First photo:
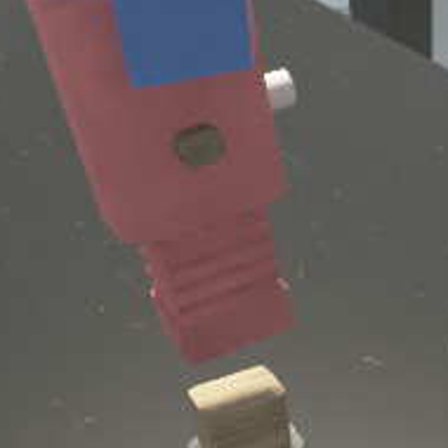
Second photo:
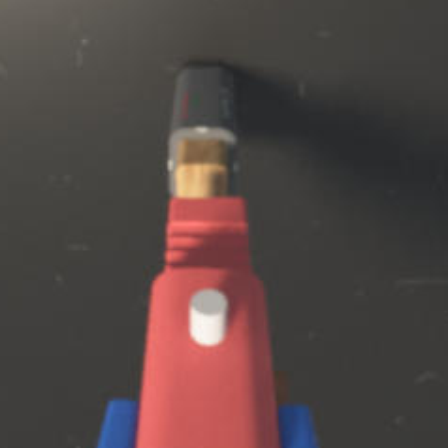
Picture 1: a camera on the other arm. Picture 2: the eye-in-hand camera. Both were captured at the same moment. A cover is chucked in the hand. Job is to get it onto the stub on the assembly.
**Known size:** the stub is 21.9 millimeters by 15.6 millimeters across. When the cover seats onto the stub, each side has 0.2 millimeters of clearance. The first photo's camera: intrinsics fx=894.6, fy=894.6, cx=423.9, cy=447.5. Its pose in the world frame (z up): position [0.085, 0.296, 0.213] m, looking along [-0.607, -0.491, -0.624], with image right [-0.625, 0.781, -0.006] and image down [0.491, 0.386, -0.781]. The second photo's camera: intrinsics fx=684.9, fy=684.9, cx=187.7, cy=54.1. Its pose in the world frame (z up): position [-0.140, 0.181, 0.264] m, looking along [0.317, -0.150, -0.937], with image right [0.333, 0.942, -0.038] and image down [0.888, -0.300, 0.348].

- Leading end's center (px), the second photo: (207, 235)
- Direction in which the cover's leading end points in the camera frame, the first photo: [0.08, 0.74, 0.67]
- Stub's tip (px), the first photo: (236, 391)
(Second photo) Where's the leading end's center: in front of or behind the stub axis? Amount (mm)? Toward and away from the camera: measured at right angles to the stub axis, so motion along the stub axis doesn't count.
Behind, 0.1 mm
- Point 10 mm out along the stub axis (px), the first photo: (231, 358)
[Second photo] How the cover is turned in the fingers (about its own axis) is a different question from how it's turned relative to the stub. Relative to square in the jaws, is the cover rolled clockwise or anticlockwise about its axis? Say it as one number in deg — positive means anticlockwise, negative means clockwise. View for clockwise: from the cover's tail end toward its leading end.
0
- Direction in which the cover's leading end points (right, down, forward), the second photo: [0.03, -0.43, 0.90]
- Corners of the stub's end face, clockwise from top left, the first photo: (185, 389), (263, 364), (288, 392), (207, 420)
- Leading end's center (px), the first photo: (228, 327)
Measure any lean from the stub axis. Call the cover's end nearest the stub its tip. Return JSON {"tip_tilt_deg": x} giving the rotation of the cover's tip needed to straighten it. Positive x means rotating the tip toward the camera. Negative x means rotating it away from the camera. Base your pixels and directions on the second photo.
{"tip_tilt_deg": -5}
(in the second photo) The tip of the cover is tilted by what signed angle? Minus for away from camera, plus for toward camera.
+5°
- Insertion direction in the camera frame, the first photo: [0.01, 0.78, 0.62]
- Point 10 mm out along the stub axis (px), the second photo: (201, 214)
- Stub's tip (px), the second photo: (201, 196)
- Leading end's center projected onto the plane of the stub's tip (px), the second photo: (208, 196)
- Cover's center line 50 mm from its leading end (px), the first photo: (173, 124)
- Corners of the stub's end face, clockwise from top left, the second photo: (176, 164), (227, 165), (226, 226), (176, 225)
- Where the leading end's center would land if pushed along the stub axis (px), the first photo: (239, 395)
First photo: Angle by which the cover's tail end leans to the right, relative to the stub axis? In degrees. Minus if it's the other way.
-5
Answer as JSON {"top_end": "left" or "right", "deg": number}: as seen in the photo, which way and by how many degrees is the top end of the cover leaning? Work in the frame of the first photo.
{"top_end": "left", "deg": 5}
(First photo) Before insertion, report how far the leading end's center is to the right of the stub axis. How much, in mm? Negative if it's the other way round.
0.5
